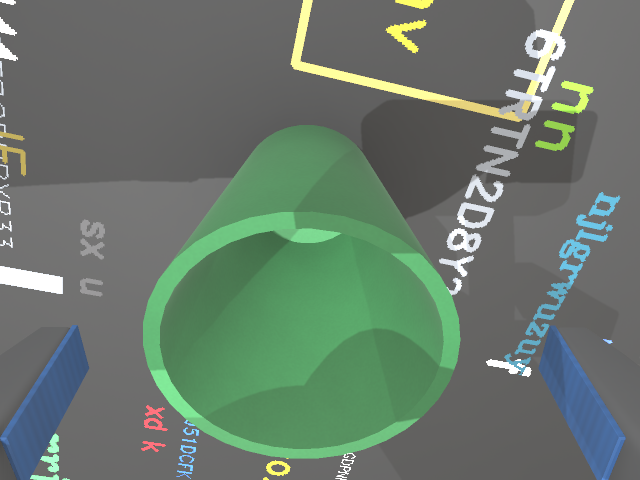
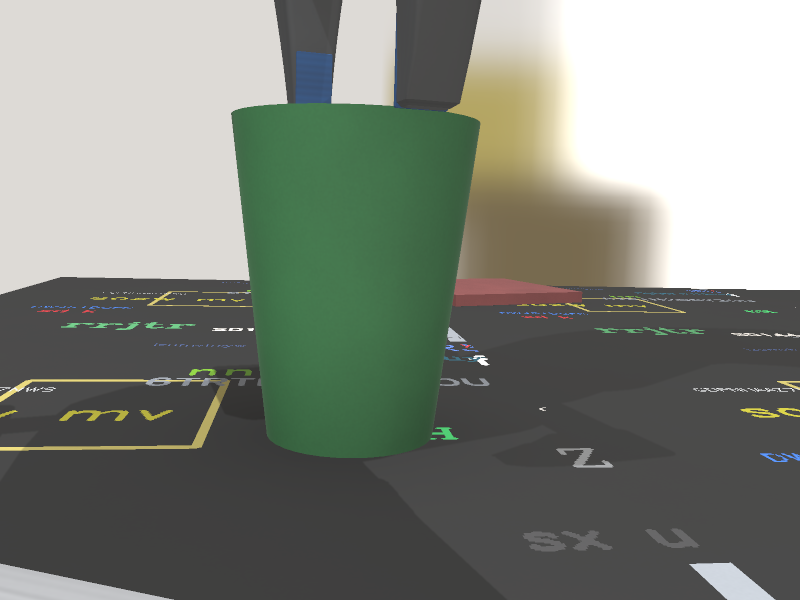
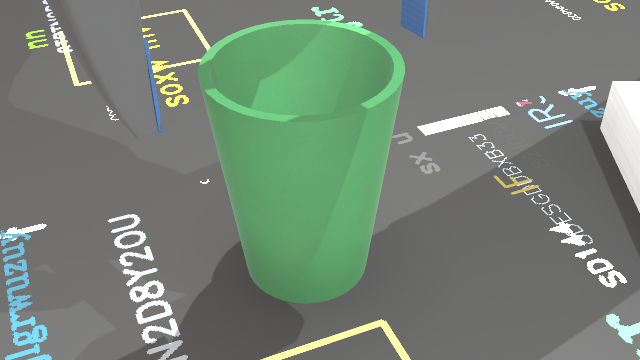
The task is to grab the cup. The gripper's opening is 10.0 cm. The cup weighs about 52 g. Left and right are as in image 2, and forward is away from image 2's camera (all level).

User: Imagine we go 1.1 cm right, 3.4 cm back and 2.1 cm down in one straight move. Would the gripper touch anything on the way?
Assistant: Yes.
